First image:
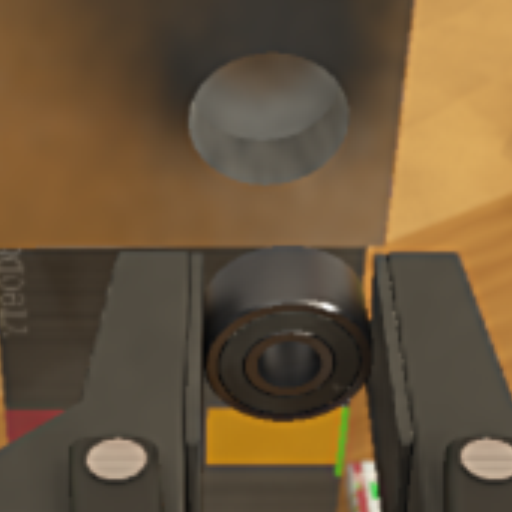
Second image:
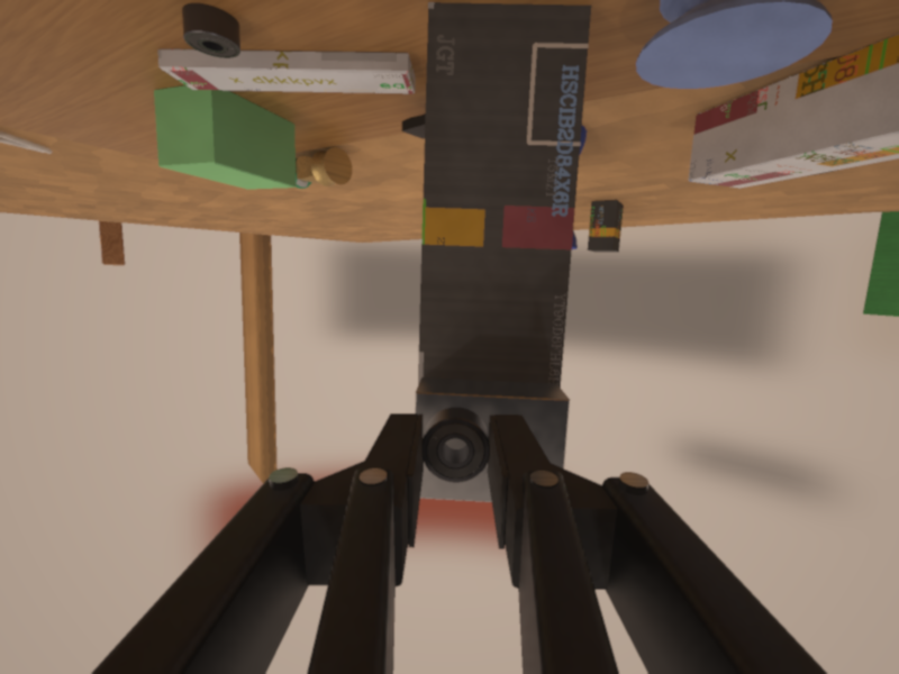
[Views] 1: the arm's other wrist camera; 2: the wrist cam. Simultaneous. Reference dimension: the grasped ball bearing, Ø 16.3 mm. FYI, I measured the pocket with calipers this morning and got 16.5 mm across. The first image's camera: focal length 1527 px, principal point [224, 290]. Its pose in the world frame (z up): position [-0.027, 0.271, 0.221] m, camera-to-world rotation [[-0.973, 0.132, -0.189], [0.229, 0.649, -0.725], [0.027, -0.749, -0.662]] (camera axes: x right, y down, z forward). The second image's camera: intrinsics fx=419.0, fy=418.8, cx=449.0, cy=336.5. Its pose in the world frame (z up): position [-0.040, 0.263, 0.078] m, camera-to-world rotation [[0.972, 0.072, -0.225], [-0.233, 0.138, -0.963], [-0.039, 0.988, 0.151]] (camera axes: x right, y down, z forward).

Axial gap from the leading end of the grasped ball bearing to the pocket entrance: 17 mm
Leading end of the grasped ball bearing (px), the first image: [283, 308]
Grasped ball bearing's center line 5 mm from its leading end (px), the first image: [287, 342]
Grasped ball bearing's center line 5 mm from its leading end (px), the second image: [455, 445]
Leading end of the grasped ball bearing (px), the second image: [456, 437]
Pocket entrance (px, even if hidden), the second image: [459, 450]
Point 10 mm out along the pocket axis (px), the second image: [459, 465]
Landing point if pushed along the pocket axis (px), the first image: [274, 203]
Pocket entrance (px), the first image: [268, 121]
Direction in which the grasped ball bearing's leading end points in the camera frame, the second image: [0.04, -0.15, 0.99]
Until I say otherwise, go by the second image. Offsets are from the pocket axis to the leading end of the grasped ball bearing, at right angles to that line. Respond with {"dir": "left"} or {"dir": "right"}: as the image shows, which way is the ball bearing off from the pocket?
{"dir": "left"}
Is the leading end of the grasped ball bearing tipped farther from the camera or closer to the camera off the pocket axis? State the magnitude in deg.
0 degrees
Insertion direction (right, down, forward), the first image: [-0.03, -0.66, 0.75]
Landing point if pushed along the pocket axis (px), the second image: [457, 415]
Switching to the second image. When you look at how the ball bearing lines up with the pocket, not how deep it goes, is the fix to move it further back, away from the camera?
Yes
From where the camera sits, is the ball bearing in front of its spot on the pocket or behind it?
in front
